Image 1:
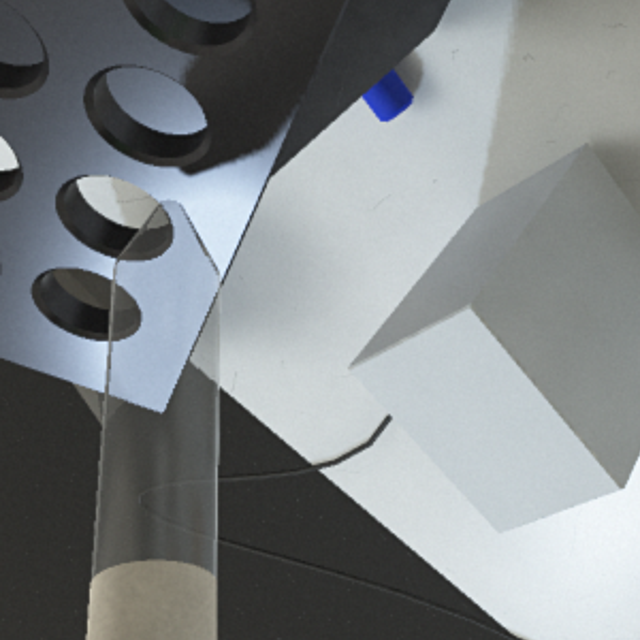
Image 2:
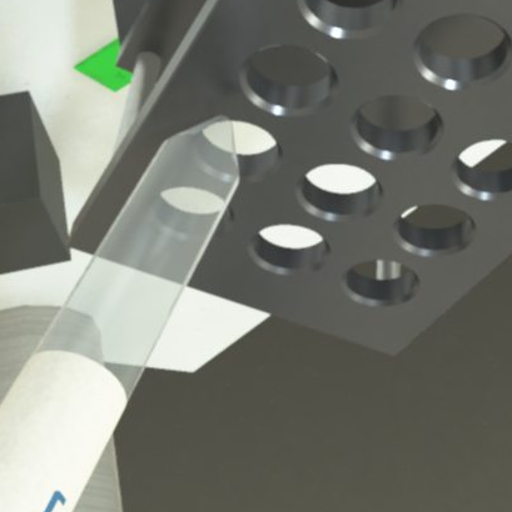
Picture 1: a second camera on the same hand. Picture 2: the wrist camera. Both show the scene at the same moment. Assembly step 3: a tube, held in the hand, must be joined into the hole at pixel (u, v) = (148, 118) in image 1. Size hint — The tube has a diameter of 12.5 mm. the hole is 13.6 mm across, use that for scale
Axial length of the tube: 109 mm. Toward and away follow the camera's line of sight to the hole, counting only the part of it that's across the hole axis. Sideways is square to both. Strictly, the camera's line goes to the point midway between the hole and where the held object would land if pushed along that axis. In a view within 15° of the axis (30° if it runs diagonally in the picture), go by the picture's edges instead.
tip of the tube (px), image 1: (170, 208)
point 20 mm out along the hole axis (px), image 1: (98, 221)
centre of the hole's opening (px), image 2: (236, 153)
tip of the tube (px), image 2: (223, 123)
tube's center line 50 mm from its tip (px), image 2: (90, 360)
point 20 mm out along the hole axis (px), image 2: (221, 248)
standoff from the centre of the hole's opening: 4.0 mm
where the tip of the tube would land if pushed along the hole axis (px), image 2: (226, 105)
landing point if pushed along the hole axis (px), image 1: (179, 188)
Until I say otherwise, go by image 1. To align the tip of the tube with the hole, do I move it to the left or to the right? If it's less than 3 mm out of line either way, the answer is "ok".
left
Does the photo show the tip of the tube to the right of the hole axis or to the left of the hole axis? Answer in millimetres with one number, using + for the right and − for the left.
+6.6
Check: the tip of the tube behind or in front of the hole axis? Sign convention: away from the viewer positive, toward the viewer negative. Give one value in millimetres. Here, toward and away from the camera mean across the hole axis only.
+9.0
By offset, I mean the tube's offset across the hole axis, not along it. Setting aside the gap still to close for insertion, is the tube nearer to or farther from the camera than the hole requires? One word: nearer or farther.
farther
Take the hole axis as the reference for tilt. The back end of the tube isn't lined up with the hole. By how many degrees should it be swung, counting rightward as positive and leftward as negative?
-14°
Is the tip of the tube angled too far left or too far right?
Too far left
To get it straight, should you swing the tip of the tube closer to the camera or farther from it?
farther
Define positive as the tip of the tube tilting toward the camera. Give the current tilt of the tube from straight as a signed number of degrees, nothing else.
2
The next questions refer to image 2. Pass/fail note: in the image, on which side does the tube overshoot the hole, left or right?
Left
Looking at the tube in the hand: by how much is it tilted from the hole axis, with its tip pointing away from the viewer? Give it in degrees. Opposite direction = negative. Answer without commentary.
+7
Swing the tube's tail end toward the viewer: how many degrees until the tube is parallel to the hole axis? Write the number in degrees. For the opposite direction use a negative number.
-7
